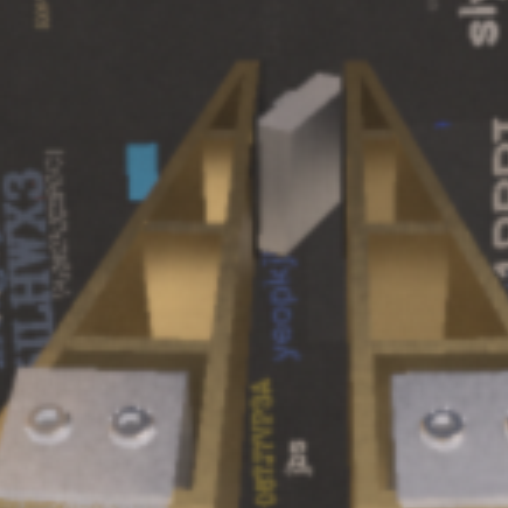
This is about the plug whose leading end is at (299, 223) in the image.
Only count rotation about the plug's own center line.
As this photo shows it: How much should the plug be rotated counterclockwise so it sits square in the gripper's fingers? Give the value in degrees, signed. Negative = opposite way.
23
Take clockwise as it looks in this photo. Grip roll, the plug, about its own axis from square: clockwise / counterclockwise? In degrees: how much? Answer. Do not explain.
Clockwise, 23 degrees
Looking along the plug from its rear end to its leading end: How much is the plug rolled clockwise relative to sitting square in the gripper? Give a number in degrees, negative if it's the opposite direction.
23
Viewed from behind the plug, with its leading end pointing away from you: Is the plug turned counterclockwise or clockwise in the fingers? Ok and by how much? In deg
Clockwise, 23 degrees
